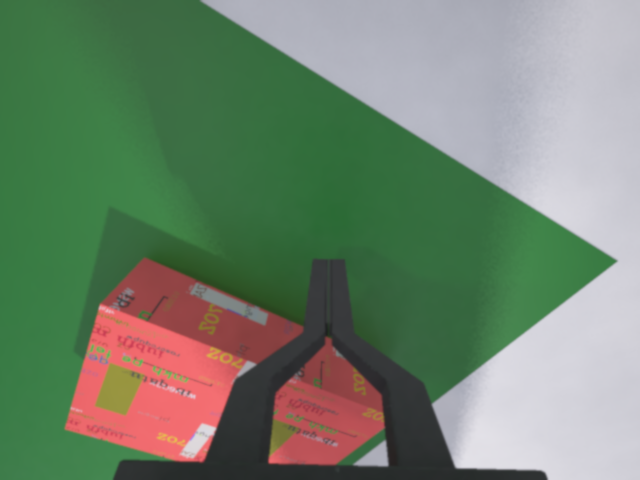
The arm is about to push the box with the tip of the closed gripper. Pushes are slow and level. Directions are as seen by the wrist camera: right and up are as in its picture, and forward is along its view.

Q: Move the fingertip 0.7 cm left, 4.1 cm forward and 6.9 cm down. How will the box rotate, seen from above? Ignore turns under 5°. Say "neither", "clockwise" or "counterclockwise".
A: clockwise

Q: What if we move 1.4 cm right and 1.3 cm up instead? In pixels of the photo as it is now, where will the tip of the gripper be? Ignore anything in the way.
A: [366, 234]

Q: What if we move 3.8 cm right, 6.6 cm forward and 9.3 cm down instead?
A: [387, 410]

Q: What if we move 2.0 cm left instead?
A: [276, 266]

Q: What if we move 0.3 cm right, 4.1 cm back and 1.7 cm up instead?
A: [346, 214]
